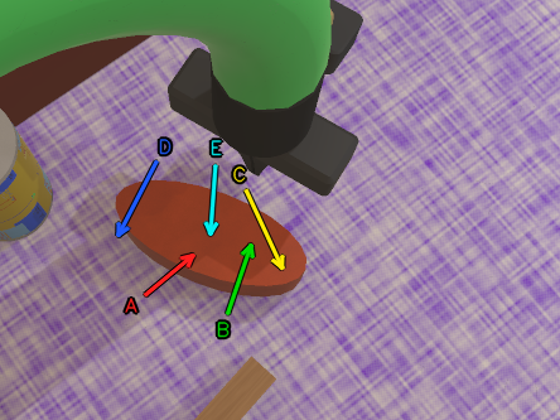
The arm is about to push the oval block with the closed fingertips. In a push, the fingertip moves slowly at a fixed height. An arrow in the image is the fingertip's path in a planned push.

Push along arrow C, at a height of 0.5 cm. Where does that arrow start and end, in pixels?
From (246, 190) to (282, 267)

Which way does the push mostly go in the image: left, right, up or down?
down

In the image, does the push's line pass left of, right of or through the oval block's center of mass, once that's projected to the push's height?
Right of it

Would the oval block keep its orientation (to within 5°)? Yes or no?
No
